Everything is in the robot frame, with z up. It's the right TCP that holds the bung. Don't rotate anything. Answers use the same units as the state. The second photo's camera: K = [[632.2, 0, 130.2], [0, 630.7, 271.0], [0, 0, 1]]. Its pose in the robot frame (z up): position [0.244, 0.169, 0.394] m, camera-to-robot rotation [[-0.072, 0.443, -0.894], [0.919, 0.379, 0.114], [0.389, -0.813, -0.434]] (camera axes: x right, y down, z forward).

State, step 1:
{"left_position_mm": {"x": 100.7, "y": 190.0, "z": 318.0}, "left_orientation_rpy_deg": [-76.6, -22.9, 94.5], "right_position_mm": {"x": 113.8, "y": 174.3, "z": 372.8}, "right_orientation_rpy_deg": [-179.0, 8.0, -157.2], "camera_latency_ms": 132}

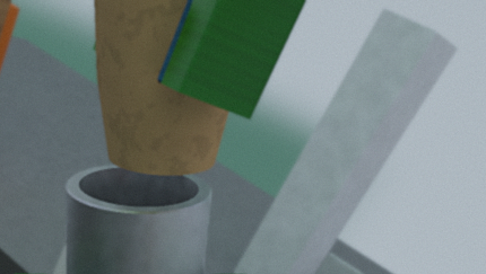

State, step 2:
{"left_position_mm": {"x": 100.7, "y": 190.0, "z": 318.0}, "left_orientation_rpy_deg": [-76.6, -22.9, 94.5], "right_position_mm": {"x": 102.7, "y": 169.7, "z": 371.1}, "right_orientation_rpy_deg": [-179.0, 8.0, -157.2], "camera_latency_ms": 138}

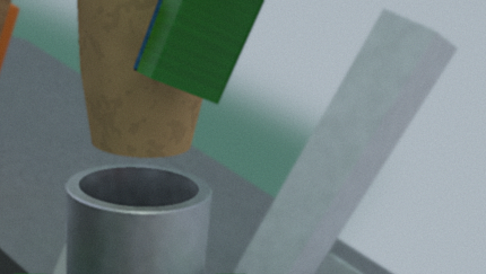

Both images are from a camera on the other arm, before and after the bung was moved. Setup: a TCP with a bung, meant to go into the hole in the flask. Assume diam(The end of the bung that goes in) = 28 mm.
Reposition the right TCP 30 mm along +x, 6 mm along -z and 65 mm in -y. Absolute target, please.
{"x": 132.7, "y": 104.7, "z": 365.1}
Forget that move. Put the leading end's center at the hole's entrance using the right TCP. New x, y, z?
{"x": 102.6, "y": 173.2, "z": 361.6}
